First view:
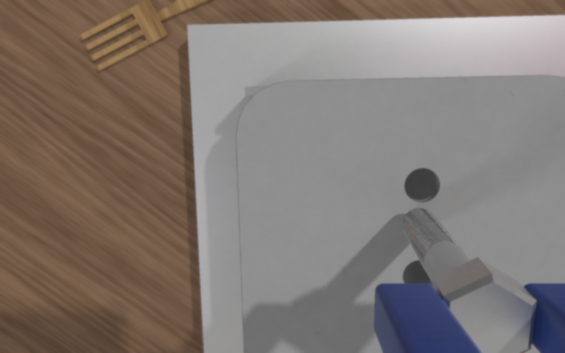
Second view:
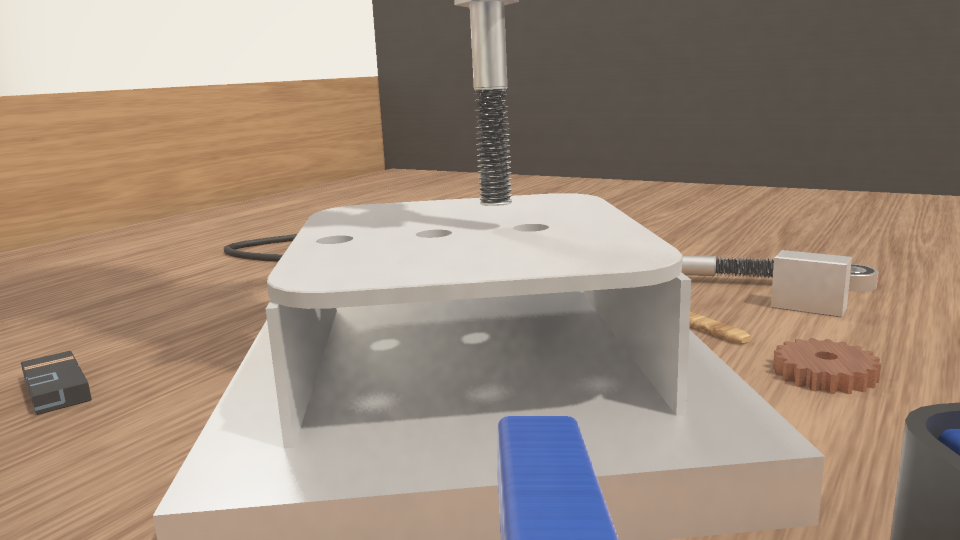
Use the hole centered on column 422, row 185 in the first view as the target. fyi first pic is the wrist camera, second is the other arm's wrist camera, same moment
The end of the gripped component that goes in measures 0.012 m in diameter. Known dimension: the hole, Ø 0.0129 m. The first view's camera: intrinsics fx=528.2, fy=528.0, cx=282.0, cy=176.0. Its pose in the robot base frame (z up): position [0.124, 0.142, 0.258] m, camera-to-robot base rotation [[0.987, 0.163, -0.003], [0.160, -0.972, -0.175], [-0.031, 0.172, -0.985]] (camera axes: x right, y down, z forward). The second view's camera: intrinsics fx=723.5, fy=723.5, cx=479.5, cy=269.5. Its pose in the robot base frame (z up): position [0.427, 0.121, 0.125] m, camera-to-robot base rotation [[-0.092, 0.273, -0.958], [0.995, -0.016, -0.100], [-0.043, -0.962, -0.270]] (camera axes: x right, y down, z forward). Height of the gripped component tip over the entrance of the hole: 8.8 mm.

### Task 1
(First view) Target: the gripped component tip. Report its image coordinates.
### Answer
[418, 223]

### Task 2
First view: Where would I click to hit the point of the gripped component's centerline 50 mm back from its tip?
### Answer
[454, 274]

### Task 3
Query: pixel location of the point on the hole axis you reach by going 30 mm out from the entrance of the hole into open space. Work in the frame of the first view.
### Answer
[444, 203]

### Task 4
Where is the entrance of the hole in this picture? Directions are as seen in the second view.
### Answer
[530, 227]

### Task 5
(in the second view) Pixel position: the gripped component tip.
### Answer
[496, 203]

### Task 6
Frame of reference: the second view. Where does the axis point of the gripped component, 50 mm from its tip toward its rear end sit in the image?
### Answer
[489, 57]

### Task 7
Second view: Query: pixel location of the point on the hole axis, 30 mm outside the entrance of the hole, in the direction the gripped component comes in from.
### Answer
[528, 142]

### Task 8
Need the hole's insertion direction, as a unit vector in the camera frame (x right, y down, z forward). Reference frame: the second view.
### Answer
[0.04, 0.96, 0.27]

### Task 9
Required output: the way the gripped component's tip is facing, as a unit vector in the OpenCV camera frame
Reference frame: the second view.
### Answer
[0.05, 0.97, 0.23]

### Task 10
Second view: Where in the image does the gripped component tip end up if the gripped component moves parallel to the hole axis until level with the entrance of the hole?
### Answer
[496, 227]

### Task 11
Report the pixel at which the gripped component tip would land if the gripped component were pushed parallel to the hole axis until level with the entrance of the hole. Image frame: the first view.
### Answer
[413, 217]

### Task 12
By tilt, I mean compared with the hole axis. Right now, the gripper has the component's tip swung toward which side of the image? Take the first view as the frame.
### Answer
Right

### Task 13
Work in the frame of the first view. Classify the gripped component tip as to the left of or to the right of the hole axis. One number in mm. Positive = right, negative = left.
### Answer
-2.7

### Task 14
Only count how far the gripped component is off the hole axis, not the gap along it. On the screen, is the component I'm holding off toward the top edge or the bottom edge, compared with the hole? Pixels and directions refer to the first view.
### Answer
bottom

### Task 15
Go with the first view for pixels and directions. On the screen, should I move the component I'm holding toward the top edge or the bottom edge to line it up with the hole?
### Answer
top
